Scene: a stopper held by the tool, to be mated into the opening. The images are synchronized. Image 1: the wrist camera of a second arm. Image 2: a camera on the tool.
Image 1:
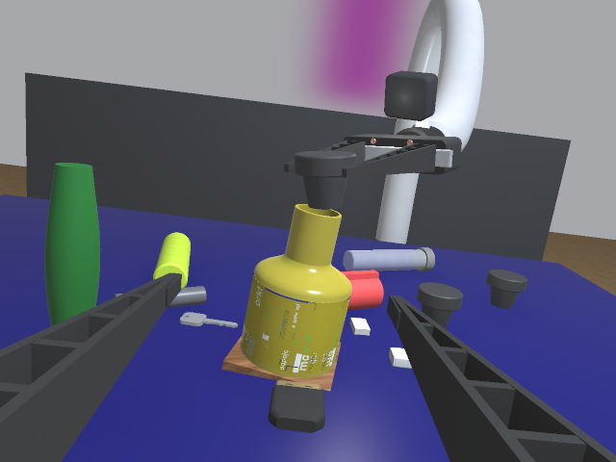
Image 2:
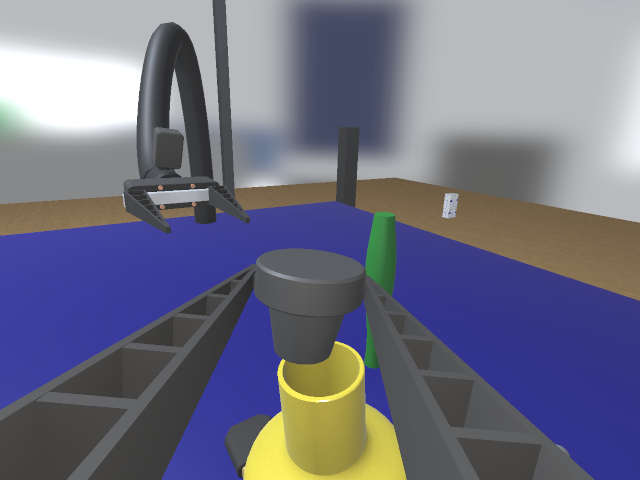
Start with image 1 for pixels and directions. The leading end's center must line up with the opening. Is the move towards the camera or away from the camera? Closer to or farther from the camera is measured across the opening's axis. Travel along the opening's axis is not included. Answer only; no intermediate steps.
Away
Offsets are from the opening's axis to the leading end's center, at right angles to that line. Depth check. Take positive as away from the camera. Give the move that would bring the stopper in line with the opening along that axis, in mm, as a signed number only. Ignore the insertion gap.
+8
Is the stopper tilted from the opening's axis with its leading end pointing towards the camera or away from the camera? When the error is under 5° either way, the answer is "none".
none
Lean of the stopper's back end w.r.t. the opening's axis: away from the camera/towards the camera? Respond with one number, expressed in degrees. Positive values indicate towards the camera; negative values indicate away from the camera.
2.2
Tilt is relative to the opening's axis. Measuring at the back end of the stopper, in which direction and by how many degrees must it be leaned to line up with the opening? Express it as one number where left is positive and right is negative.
-12.0°
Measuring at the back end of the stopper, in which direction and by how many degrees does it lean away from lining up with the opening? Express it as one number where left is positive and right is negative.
+12.0°
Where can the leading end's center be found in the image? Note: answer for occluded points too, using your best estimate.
(324, 206)
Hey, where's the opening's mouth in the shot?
(318, 210)
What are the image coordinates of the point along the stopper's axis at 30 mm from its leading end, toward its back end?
(325, 162)
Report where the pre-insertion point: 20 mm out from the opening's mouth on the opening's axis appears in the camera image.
(324, 183)
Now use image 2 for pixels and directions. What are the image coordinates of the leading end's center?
(302, 348)
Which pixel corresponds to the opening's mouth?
(321, 366)
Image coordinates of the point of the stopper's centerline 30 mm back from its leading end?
(310, 277)
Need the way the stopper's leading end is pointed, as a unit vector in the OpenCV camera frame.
[-0.11, 0.98, 0.19]
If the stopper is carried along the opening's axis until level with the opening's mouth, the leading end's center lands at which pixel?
(303, 359)
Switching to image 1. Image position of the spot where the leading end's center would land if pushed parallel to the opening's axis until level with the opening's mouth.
(323, 213)
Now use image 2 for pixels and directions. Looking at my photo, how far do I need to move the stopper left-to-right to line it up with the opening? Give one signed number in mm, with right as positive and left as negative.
+7 mm
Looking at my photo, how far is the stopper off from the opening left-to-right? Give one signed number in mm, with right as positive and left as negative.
-7 mm
